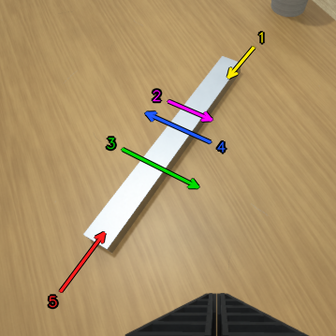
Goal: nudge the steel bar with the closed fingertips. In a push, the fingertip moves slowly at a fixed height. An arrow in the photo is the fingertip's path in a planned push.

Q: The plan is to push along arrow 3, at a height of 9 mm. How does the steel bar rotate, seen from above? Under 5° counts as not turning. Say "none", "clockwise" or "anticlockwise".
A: anticlockwise
